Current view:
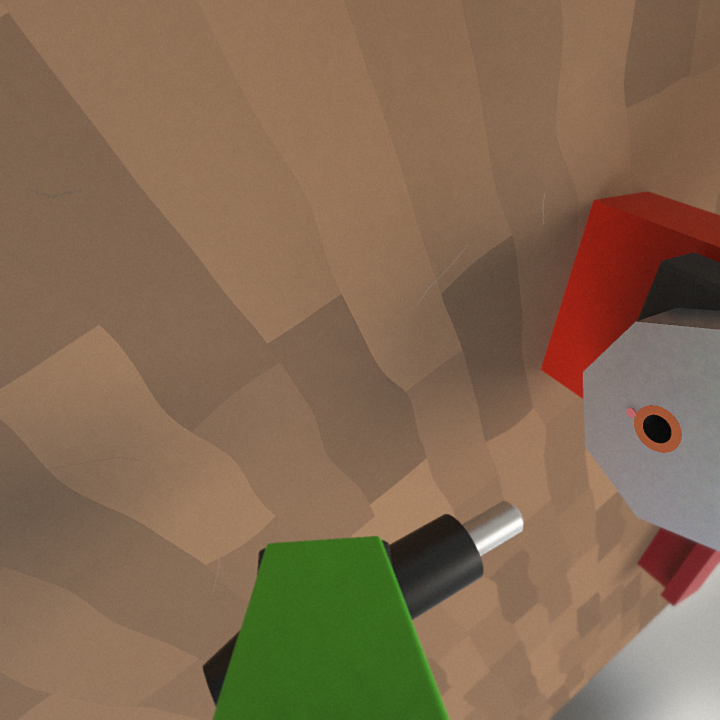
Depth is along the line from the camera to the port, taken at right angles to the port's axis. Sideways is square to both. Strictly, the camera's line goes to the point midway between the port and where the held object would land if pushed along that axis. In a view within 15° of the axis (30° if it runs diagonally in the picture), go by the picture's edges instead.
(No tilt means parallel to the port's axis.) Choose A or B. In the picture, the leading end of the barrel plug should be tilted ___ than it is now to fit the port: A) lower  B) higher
A
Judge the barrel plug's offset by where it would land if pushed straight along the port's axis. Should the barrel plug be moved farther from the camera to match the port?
No
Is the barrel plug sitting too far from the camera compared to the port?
Yes
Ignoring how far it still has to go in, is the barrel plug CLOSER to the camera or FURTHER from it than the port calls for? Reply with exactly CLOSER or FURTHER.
FURTHER
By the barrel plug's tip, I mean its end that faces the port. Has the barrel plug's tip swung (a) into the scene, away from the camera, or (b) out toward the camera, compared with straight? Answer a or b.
b
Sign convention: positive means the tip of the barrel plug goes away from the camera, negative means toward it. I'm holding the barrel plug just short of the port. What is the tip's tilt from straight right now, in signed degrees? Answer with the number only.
-10
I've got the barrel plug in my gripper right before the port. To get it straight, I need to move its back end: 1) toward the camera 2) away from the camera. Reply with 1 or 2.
1
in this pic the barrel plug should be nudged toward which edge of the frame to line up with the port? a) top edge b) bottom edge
a
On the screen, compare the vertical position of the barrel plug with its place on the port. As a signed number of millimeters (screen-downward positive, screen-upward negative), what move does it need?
-1.9 mm
